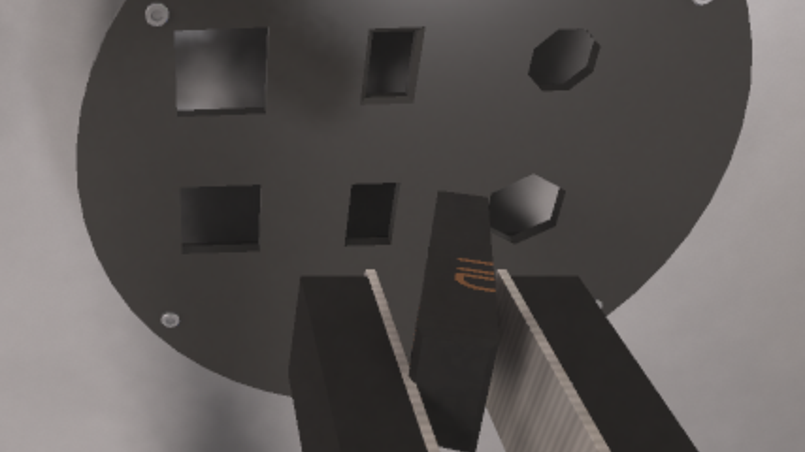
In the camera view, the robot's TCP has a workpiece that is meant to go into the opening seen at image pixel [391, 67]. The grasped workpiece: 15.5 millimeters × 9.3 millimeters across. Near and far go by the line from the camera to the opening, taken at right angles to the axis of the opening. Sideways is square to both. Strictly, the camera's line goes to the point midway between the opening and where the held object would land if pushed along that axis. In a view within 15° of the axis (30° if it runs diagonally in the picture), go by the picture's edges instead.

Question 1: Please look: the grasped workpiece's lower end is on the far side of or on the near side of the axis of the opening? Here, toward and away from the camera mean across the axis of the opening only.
far side
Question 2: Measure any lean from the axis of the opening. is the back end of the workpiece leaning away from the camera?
no
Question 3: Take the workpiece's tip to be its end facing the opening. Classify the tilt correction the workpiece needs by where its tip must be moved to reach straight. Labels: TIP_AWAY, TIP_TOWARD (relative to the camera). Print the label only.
TIP_TOWARD
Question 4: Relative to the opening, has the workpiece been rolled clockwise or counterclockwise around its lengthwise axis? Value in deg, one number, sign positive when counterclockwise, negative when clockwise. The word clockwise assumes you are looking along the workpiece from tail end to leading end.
-2
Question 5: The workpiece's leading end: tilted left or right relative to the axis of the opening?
right
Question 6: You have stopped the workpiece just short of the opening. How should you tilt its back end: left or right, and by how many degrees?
Right, 7°
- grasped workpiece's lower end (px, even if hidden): [455, 229]
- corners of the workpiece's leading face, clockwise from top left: [442, 194], [482, 199], [469, 264], [430, 258]
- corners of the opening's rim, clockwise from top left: [373, 34], [418, 32], [408, 98], [366, 99]
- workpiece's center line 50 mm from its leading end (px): [450, 322]
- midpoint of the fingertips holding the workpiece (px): [423, 318]
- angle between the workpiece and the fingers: 26 degrees
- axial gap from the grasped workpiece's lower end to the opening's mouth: 48 mm
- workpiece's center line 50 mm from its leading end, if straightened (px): [553, 416]
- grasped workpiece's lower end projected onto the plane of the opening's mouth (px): [399, 121]
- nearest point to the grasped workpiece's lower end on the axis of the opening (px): [449, 167]
